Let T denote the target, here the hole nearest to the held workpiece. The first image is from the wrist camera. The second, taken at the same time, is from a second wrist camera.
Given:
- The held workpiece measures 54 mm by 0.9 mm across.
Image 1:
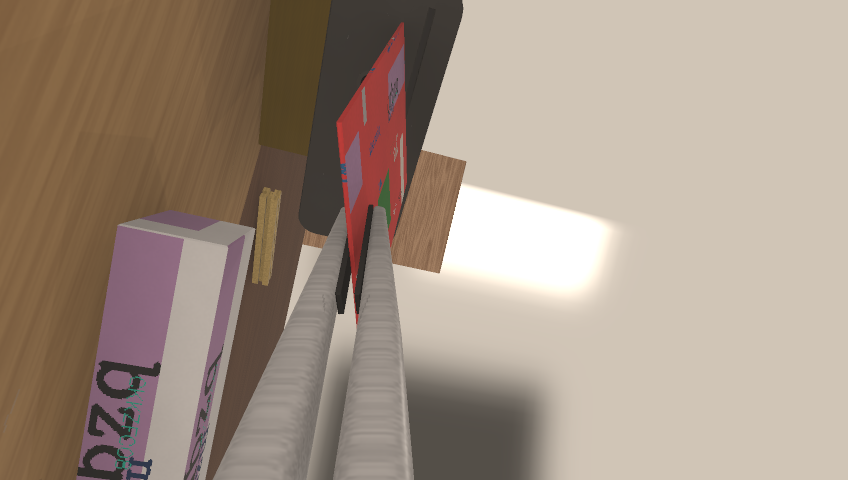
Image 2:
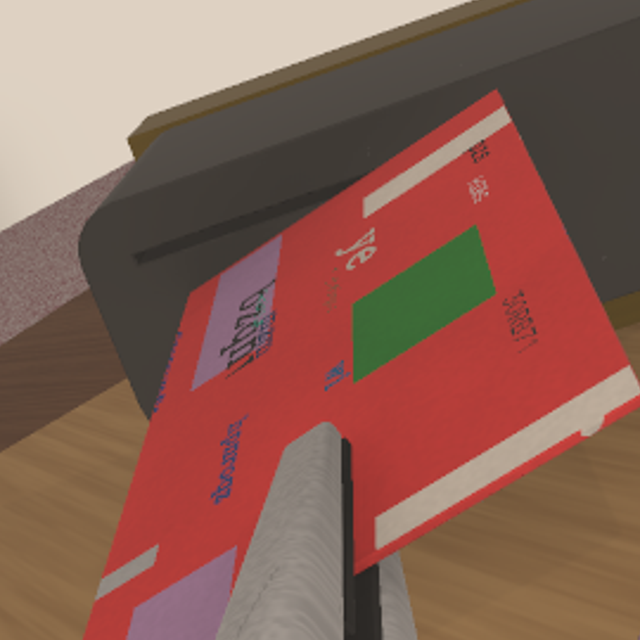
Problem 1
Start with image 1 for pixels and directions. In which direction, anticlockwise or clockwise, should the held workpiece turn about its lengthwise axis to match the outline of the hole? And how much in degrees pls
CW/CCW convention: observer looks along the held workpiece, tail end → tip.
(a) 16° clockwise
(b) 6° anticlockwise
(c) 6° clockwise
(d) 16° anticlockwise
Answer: a
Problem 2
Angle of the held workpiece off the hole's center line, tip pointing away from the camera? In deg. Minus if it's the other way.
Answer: 3
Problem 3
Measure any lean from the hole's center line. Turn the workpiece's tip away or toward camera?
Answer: toward
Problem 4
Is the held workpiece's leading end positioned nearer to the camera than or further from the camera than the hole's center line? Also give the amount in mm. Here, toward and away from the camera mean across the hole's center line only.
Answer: further, 4.3 mm
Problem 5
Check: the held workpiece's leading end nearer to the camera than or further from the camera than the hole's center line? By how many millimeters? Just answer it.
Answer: further, 4.3 mm
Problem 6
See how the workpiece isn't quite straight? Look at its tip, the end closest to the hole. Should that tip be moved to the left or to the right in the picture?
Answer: Left
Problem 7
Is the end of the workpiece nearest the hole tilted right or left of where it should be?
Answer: right
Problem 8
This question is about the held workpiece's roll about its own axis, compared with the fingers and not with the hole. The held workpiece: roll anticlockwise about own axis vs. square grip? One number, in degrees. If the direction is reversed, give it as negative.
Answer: 0
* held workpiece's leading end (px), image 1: (404, 109)
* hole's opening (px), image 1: (409, 94)
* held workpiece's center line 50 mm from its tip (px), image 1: (381, 175)
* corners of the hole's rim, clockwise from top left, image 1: (428, 10), (434, 12), (392, 164), (388, 163)
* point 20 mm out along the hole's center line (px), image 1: (407, 119)
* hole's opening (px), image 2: (310, 200)
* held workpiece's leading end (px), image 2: (340, 196)
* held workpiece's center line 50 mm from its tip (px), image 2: (337, 358)
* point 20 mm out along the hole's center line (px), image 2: (306, 236)
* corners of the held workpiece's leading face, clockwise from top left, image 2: (197, 287), (487, 94), (491, 99), (201, 292)
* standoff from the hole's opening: 2.1 mm
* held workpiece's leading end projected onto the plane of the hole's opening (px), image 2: (340, 192)
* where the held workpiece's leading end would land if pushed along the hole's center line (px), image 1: (404, 107)
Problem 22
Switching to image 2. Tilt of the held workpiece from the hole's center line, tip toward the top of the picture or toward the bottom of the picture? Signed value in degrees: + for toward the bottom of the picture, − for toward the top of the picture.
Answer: -6
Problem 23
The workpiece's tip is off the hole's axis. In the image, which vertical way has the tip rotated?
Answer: Up
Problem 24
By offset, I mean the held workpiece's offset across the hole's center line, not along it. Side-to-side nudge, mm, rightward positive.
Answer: -4.4 mm
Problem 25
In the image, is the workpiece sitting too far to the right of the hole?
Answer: Yes
